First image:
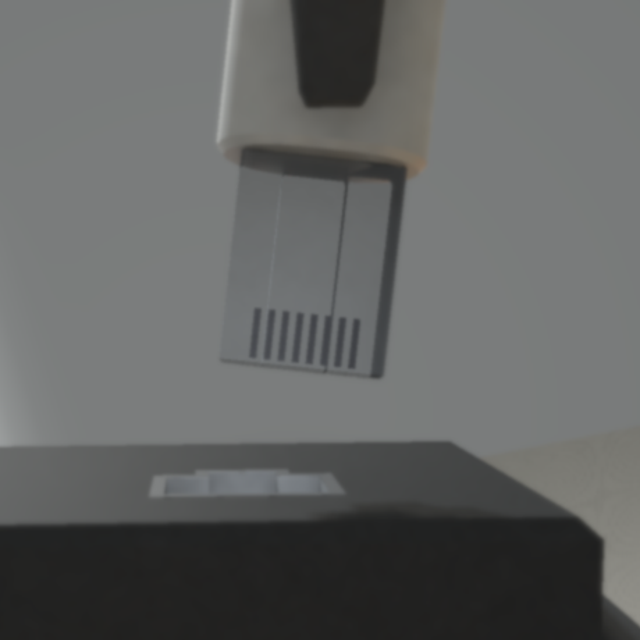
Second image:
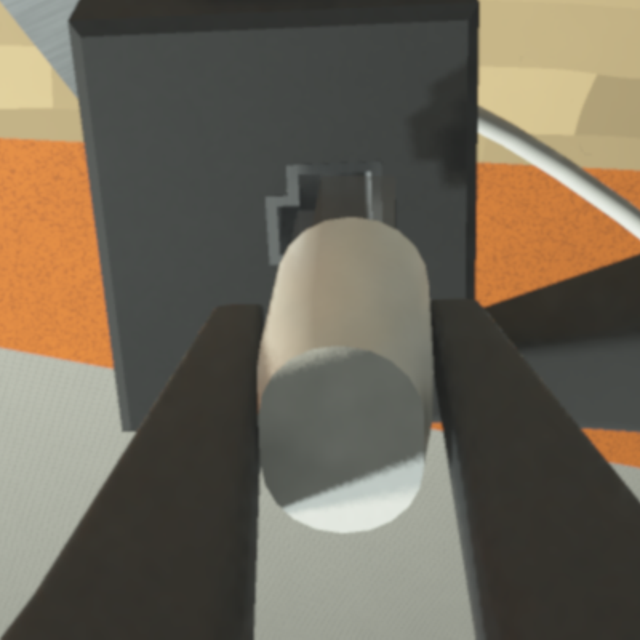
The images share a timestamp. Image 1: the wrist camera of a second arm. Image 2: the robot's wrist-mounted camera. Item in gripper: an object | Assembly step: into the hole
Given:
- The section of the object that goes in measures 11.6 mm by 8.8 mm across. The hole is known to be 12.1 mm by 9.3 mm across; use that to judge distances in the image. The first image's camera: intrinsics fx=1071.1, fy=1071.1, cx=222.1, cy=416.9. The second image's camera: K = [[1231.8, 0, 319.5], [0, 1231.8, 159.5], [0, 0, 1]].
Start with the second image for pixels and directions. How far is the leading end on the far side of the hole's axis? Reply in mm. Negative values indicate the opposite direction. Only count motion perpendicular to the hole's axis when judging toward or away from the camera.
-3.7
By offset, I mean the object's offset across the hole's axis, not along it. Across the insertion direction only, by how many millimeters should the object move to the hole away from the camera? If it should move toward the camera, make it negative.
+3.7 mm
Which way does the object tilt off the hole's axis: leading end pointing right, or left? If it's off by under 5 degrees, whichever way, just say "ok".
ok
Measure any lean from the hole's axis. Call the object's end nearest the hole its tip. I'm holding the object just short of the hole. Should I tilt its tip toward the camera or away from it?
Toward the camera.
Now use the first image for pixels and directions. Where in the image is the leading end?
(297, 370)
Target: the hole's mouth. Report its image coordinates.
(245, 485)
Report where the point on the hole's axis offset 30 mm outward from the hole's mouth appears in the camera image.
(242, 77)
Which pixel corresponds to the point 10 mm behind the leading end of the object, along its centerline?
(312, 233)
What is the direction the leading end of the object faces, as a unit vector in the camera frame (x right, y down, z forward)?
[-0.11, 0.99, 0.04]
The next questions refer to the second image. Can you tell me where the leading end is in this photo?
(358, 235)
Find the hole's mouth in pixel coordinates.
(336, 228)
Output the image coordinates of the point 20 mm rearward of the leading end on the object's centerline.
(350, 332)
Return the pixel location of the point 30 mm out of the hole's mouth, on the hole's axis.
(347, 411)
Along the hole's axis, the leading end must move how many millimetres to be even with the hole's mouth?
8.8 mm
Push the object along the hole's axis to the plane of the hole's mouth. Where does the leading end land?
(354, 192)
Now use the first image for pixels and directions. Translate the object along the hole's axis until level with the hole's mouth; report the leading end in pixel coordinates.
(297, 489)
